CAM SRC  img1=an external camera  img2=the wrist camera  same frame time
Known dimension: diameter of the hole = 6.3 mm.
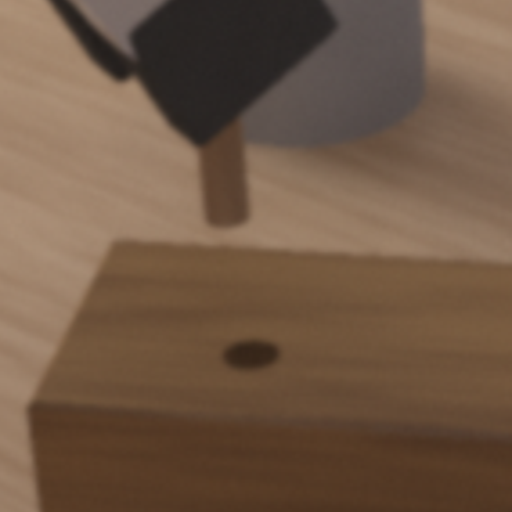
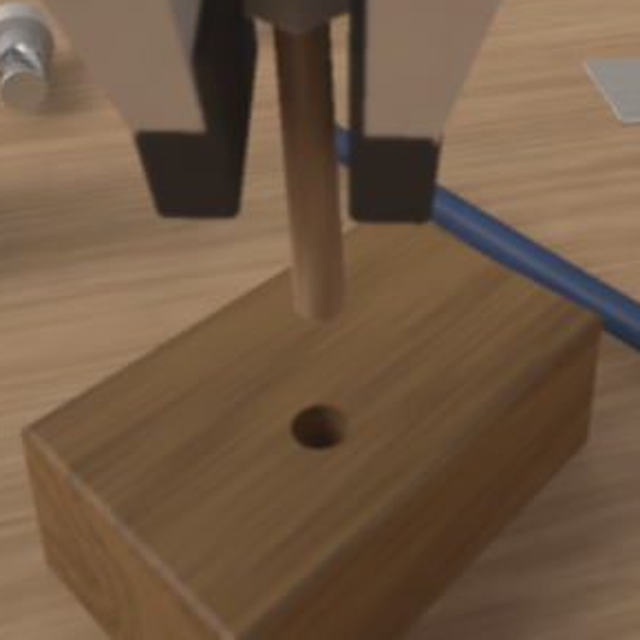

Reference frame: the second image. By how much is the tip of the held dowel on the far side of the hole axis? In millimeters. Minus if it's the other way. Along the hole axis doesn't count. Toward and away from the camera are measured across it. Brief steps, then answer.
The second image: tip at [320, 303], hole at [320, 426]
The first image: tip at [227, 217], hole at [251, 354]
Let g be the gap along the axis, d the offset away from the second image's camera, and s the offset to the right in the second image
s ≈ 0.3 mm
In the second image it looks 11.2 mm out along the axis: 0.7 g + 0.71 d = 11.2
In the first image it looks -1.4 mm across the axis (right is positive): 0.85 d + 0.53 s = -1.4
Solving: g = 17.9 mm, d = -1.8 mm
Answer: -1.8
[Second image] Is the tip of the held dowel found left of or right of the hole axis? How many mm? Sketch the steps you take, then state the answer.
Tip at [320, 303], hole at [320, 426]
Gap along the axis ≈ 17.7 mm
Pushed straight in, it lands at [323, 439]
Its miss has a component of 3.2 px right
Scale that way ≈ 9.47 px/mm
Offset = 3.2 / 9.47 = 0.3 mm
Answer: right, 0.3 mm
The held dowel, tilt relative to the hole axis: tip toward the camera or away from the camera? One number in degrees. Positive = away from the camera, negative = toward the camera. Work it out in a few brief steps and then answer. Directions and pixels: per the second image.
Tip at [320, 303]
30 mm back along its center line: [301, 20]
If it were straight, that would be at [313, 20]
The difference has a component of 0.3 px away from the camera
At about 4.55 px/mm, that's 0.3 / 4.55 = 0.1 mm
Its back end leans asin(0.1 / 30) = 0° that way
Answer: 0
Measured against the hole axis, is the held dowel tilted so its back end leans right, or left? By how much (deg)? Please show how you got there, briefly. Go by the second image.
Tip at [320, 303]
30 mm back along its center line: [301, 20]
If it were straight, that would be at [313, 20]
The difference has a component of 12.3 px left
At about 11.78 px/mm, that's 12.3 / 11.78 = 1.0 mm
Its back end leans asin(1.0 / 30) = 2° that way, so its tip points right
Answer: left, 2 degrees
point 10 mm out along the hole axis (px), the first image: [245, 274]
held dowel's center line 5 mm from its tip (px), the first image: [223, 174]
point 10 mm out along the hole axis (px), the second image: [318, 353]
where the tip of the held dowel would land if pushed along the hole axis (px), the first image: [239, 361]
